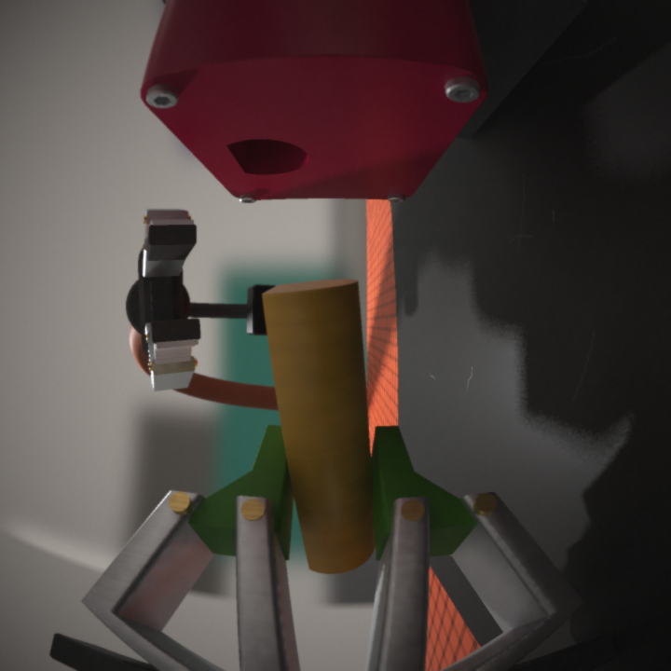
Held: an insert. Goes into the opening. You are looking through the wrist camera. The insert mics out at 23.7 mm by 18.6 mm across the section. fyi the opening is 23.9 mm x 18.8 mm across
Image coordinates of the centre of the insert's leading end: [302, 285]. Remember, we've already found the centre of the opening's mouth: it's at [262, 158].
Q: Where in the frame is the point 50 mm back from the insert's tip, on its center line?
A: [325, 484]
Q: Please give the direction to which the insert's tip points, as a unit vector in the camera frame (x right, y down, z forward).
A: [-0.09, -0.97, -0.22]
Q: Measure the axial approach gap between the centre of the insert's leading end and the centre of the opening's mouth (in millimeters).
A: 33.9 mm
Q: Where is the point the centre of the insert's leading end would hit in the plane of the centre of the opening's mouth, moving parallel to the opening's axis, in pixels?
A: [304, 138]
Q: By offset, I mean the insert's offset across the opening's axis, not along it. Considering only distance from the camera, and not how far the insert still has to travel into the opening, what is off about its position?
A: It is too close to the camera
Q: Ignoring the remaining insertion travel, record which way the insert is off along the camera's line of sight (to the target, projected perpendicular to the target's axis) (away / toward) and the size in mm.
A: Toward, 12.9 mm
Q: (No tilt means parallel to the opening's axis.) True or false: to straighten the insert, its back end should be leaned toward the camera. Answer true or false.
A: true
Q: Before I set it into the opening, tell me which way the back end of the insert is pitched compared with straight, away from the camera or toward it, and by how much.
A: Away from the camera by 7°
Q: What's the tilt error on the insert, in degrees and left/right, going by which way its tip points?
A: 7° left
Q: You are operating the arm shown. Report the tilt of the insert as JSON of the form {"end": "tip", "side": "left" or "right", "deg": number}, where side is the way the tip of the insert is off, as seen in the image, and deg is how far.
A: {"end": "tip", "side": "left", "deg": 7}
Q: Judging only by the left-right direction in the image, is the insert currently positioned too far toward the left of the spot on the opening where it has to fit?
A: No
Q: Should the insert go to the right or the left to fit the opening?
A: It should go to the left.
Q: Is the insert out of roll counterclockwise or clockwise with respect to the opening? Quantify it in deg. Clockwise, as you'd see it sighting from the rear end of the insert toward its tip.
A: 0°
